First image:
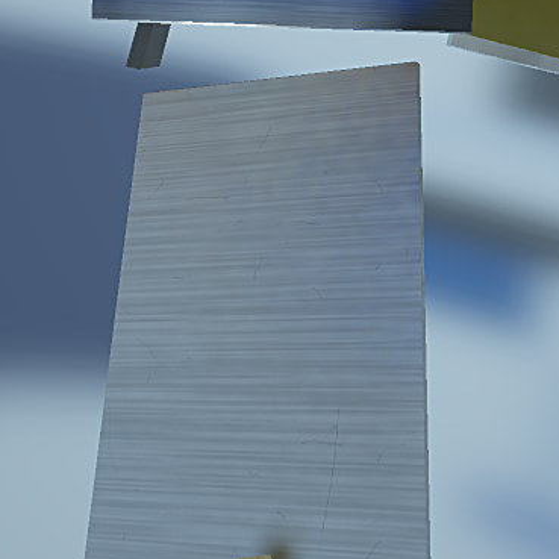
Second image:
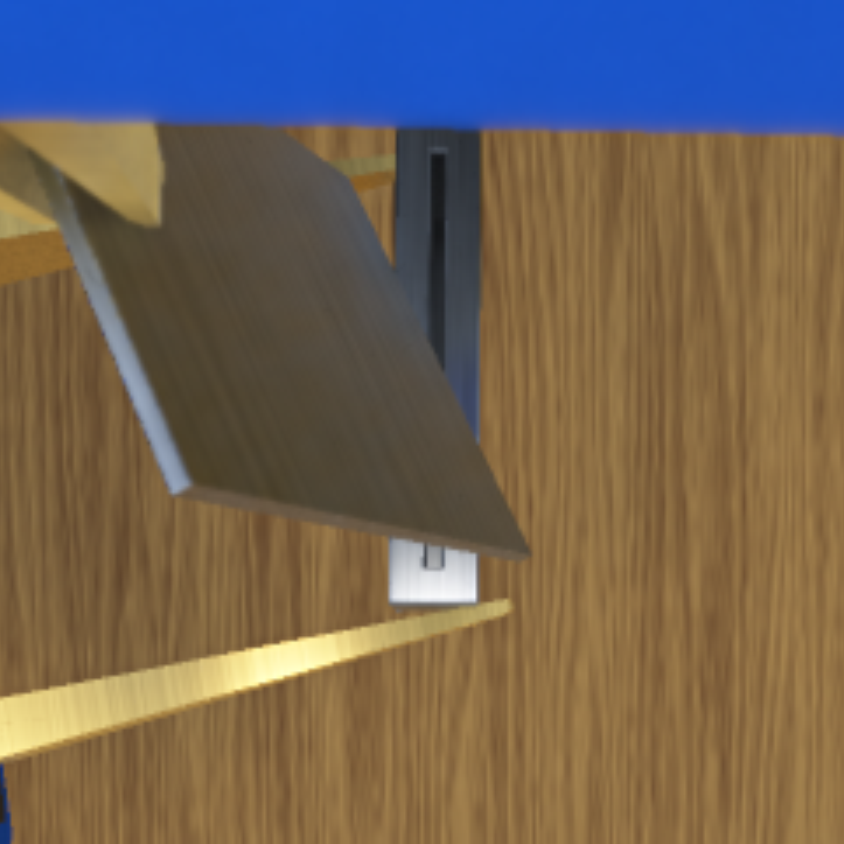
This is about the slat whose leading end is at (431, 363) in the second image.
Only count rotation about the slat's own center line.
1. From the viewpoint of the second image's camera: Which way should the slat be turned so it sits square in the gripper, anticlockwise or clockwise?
Clockwise
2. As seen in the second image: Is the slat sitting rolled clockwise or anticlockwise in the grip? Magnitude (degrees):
Anticlockwise, 27°
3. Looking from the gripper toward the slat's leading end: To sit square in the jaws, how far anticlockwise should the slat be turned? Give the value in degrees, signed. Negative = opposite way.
-27
